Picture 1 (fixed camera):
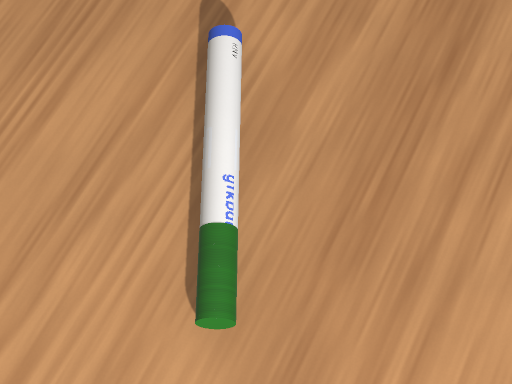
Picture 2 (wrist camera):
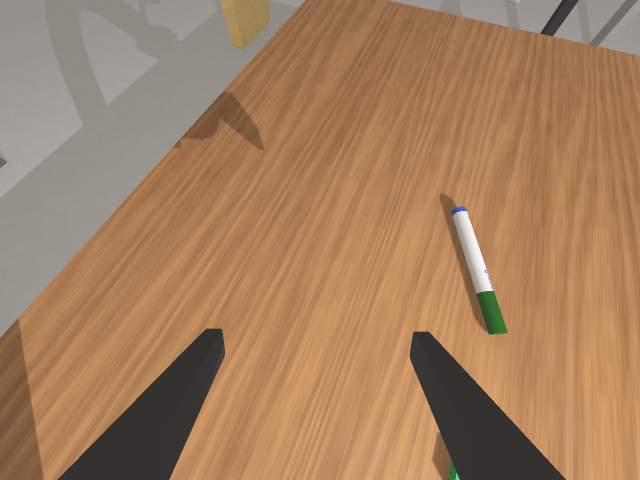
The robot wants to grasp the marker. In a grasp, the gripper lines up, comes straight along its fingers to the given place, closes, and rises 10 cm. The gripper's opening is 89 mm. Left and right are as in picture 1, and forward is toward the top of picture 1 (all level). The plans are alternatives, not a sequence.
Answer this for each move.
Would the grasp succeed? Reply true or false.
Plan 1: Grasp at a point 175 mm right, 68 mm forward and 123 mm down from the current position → false
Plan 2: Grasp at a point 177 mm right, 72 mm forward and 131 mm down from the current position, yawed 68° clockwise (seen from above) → false
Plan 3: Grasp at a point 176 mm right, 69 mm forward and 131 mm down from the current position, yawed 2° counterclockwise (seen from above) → true
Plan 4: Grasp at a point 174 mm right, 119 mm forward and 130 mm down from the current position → true
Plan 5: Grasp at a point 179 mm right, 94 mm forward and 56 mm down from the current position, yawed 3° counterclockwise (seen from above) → false
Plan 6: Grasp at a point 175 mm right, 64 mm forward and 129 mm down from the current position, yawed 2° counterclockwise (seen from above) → true
